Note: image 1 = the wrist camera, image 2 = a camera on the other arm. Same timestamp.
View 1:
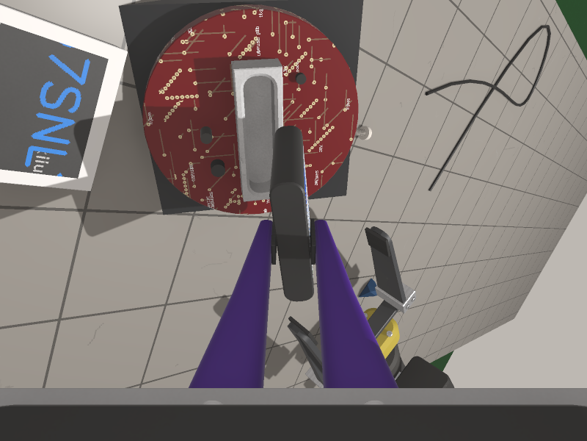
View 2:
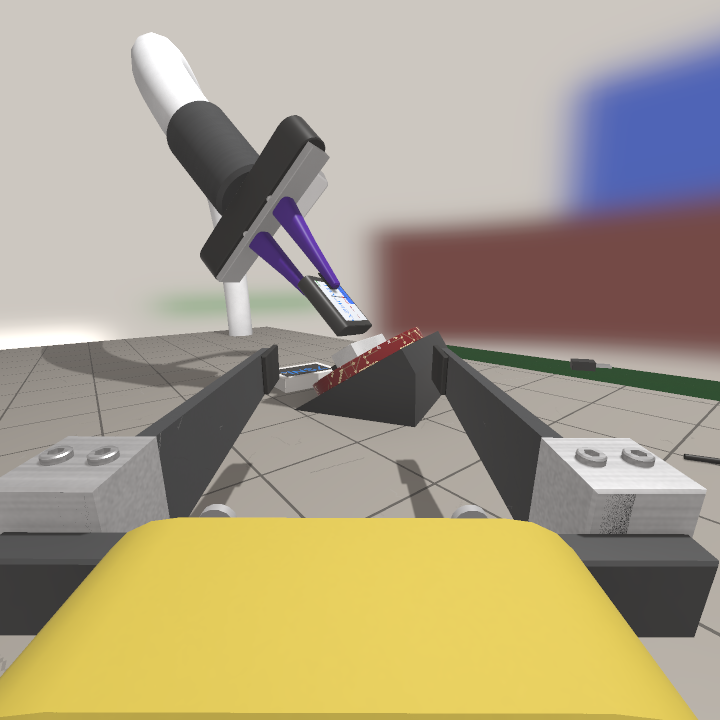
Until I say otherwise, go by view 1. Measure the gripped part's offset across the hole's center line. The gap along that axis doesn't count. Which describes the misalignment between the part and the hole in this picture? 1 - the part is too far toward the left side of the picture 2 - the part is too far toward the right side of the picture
2
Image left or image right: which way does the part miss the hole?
Image right
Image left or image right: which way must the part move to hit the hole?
Image left
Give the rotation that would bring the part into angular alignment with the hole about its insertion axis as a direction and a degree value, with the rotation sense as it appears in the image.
clockwise 5 deg
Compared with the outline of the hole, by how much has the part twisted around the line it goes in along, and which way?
Anticlockwise, 5°.
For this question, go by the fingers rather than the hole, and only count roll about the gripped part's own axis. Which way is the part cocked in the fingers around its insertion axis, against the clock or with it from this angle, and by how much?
Against the clock, 5°
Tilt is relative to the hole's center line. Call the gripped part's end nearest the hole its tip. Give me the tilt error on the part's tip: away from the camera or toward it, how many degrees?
Away from the camera, 4°
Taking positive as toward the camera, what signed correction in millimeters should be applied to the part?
+20.5 mm
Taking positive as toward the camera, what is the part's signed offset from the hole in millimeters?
-20.5 mm
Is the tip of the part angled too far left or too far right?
Too far right
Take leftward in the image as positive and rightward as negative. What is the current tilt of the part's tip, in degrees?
-10°
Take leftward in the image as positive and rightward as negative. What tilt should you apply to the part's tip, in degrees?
10°
